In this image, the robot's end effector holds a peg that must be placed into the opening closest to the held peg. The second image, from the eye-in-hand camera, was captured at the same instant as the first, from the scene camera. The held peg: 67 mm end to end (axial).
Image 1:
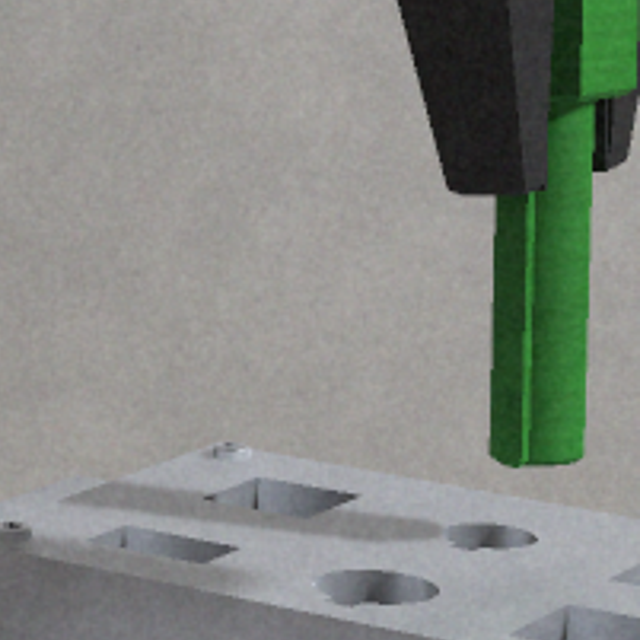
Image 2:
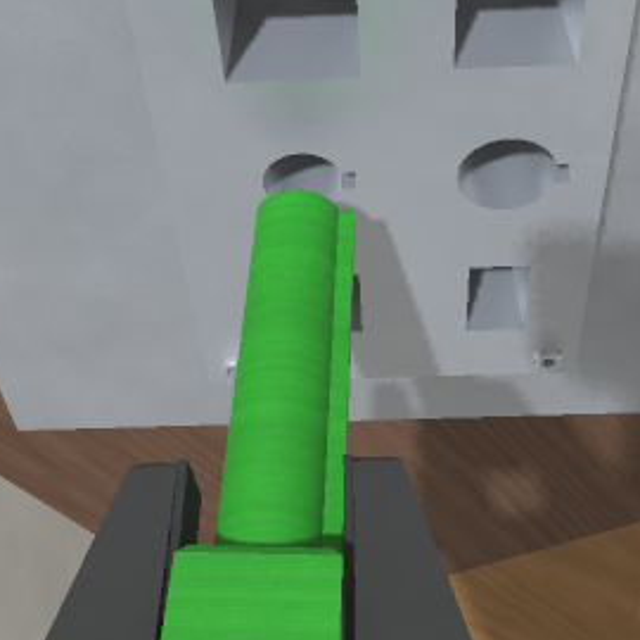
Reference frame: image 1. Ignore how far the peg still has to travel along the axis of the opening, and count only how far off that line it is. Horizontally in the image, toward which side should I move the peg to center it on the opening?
The left.
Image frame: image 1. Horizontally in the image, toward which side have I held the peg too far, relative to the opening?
The right.
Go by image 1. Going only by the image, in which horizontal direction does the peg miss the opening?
Rightward
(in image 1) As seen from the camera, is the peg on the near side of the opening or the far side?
near
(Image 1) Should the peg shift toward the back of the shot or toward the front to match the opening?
Toward the back
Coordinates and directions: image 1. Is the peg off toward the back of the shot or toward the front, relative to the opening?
Toward the front
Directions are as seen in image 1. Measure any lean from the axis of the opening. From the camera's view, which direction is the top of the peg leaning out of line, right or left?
Left
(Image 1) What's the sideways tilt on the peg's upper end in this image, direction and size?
Left, 3°
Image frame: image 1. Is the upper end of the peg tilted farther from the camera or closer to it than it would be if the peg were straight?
farther
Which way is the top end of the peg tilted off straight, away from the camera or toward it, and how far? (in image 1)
Away from the camera, 4 degrees
